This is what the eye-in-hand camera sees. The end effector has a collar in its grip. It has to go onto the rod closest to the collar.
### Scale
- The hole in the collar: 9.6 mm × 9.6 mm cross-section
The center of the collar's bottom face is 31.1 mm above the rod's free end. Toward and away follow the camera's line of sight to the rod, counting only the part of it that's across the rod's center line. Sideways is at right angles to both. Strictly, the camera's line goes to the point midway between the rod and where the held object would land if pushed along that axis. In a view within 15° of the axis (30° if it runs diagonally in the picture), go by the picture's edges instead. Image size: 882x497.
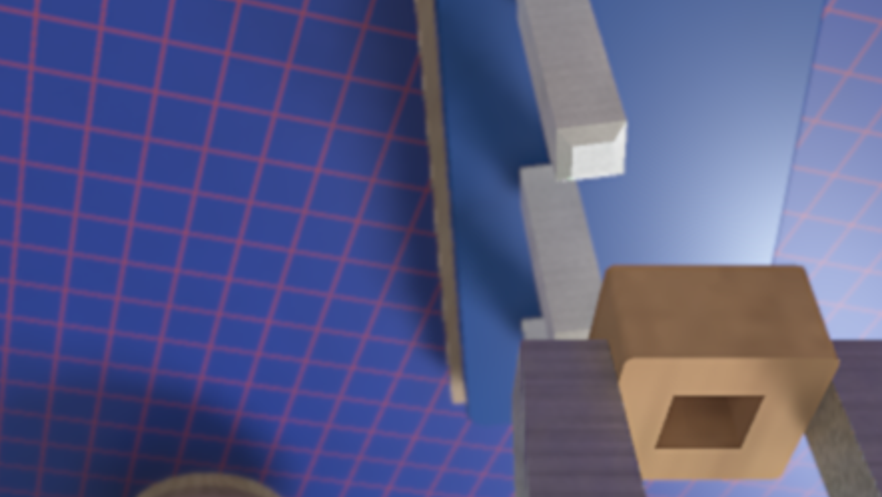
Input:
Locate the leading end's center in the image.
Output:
(683,329)
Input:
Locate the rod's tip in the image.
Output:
(592,160)
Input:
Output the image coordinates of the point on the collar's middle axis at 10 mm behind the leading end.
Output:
(701,398)
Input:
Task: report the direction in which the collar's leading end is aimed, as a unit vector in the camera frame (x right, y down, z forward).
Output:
[0.00, -0.76, 0.65]
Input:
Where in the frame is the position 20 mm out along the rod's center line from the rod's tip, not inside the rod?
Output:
(621,266)
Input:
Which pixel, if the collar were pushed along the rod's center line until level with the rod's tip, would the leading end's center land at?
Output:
(630,155)
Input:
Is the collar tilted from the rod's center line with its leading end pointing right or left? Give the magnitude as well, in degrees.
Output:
right, 2 deg
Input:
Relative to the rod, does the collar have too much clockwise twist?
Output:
Yes.
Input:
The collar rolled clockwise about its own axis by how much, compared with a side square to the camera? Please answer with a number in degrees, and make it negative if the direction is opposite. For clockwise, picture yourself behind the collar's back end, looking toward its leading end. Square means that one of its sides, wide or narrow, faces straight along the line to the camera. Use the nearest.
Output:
22
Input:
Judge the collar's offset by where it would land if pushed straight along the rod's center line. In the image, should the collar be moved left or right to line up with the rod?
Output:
Left
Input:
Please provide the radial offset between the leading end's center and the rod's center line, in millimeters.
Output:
5 mm
